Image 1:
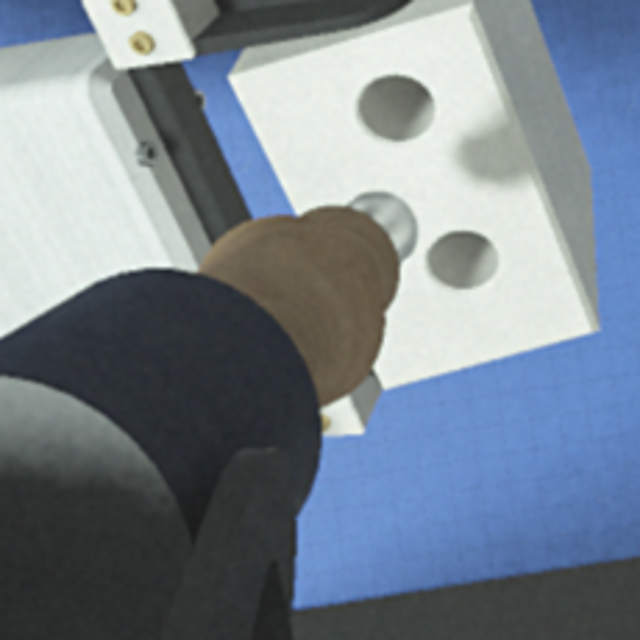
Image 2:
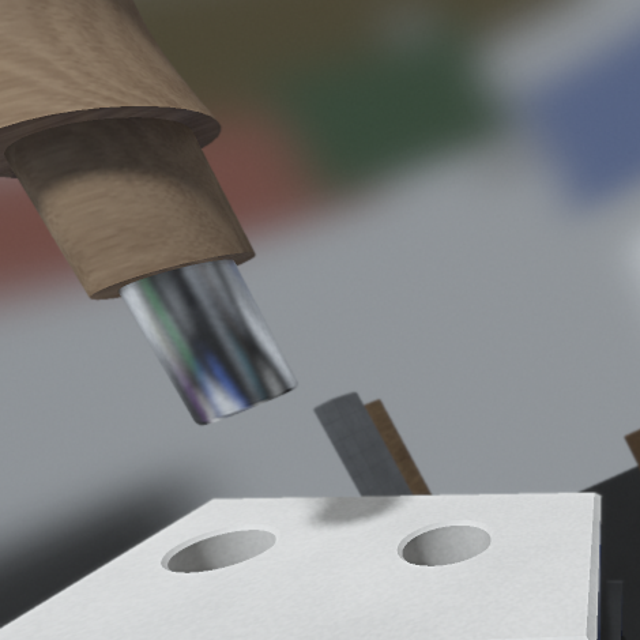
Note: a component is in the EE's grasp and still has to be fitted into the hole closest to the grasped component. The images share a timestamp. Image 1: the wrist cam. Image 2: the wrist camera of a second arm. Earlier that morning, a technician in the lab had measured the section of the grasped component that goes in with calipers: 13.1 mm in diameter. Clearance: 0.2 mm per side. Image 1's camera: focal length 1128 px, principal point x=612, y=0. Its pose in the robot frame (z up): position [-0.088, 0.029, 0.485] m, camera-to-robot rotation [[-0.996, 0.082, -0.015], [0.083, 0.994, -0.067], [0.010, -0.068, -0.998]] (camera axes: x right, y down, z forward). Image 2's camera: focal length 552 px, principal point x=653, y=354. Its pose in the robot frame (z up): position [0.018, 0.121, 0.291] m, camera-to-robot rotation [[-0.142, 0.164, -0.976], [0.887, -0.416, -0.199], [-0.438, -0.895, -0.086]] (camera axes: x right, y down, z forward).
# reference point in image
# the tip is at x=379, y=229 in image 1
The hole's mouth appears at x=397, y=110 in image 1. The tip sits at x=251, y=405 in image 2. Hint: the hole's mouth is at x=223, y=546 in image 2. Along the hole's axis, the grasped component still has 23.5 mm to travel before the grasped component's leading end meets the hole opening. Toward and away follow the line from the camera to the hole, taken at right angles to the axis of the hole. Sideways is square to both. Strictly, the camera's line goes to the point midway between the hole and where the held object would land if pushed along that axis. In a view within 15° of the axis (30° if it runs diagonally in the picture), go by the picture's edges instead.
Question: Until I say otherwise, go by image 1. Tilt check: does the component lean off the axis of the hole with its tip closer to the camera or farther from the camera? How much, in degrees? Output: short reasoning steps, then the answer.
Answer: Tip at x=379, y=229
50 mm back along its center line: x=245, y=352
If it were straight, that would be at x=319, y=475
The difference has a component of 86.7 px closer to the camera
At about 6.61 px/mm, that's 86.7 / 6.61 = 13.1 mm
Its rear end leans asin(13.1 / 50) = 15° that way, so its tip points farther from the camera
Answer: Farther, 15 degrees
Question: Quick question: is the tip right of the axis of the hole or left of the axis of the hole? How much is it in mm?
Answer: Right, 2.0 mm
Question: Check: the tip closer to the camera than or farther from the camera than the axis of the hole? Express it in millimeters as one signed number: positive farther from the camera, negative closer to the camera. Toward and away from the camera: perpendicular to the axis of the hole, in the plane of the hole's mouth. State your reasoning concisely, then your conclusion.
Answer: Image 1: tip at x=379, y=229, hole at x=397, y=110
Image 2: tip at x=251, y=405, hole at x=223, y=546
Let g be the gap along the axis, d the offset away from image 1's camera, and s the offset to the right in image 1
s ≈ 2.0 mm
In image 1 it looks 18.9 mm out along the axis: 0.5 g + 0.87 d - 0.01 s = 18.9
In image 2 it looks 18.8 mm out along the axis: 0.92 g - 0.37 d + 0.15 s = 18.8
Solving: g = 23.4 mm, d = 8.3 mm
Answer: 8.3
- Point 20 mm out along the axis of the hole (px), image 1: x=381, y=171
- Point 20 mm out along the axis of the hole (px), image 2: x=208, y=423
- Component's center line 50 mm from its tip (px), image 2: x=51, y=45
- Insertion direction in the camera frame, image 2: [-0.02, 0.99, 0.17]
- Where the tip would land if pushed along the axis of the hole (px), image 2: x=267, y=554
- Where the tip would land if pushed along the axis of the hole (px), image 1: x=398, y=152
